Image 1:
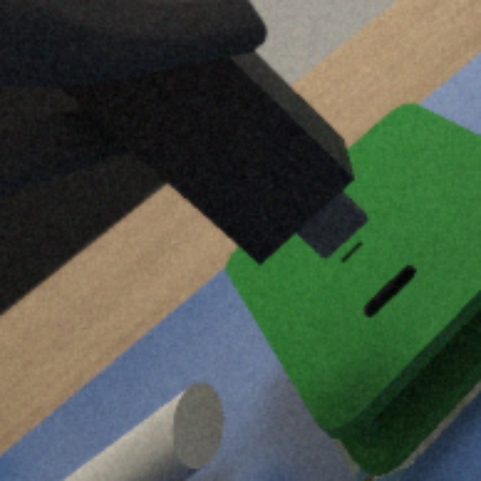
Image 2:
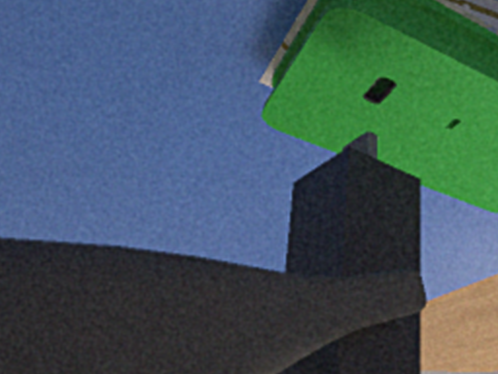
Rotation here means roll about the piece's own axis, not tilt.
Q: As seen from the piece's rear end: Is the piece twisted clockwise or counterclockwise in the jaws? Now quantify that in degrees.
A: counterclockwise, 17.6°
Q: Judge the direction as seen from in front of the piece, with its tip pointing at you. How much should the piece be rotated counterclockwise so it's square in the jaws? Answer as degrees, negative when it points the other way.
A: 17.6
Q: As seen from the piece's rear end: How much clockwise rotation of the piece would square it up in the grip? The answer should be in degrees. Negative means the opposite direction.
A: 17.6
